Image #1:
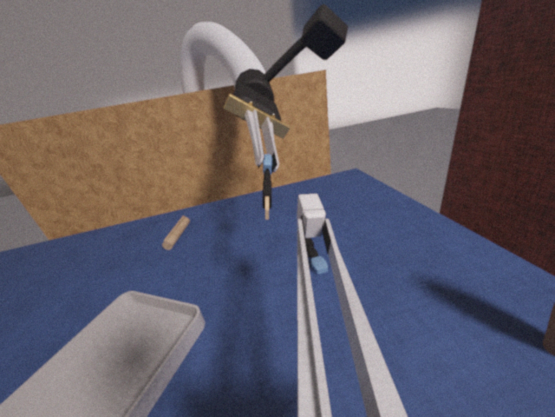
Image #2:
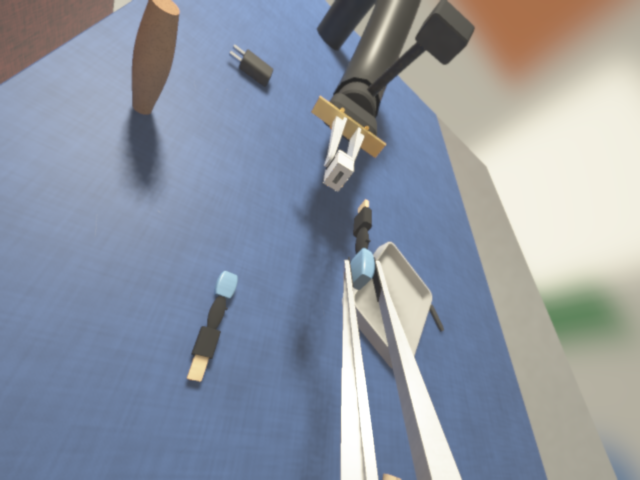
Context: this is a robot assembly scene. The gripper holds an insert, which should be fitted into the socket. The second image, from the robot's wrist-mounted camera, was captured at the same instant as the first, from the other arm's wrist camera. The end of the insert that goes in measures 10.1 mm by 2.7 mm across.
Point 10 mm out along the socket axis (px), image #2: x=337, y=184
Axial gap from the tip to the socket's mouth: 2.3 mm
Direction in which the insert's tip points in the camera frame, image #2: [0.14, -0.60, 0.79]
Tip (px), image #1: x=267, y=214

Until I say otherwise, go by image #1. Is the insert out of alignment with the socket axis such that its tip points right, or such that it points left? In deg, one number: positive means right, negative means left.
-5

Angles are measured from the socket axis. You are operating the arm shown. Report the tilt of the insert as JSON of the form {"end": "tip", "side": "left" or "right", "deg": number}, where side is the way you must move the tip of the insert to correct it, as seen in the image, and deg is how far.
{"end": "tip", "side": "right", "deg": 5}
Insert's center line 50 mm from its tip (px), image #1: x=267, y=179

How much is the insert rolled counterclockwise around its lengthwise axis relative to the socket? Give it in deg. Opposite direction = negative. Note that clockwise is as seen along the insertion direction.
2

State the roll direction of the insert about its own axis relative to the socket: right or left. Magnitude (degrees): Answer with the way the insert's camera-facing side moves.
Right, 2°
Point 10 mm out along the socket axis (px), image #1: x=304, y=198

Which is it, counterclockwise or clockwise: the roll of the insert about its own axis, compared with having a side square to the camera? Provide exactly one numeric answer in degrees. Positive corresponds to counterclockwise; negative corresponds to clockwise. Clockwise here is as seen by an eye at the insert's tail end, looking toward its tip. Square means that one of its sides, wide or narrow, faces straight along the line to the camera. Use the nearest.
0
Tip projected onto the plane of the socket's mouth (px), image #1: x=267, y=216

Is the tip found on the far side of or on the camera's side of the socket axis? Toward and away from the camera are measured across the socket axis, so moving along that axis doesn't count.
Far side
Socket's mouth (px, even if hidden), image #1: x=306, y=206
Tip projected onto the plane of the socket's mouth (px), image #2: x=363, y=202
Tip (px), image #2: x=363, y=204

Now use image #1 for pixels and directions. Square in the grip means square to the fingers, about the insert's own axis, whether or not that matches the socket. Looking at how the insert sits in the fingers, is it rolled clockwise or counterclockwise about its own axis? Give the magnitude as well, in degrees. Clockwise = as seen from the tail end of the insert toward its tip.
Clockwise, 29°
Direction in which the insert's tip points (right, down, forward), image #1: [0.03, 0.63, -0.77]
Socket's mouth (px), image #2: x=338, y=177
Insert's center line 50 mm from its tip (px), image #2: x=362, y=241

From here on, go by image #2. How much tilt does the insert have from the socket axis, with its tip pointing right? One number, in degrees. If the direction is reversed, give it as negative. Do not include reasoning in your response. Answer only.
3

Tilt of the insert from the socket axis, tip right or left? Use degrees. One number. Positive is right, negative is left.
3
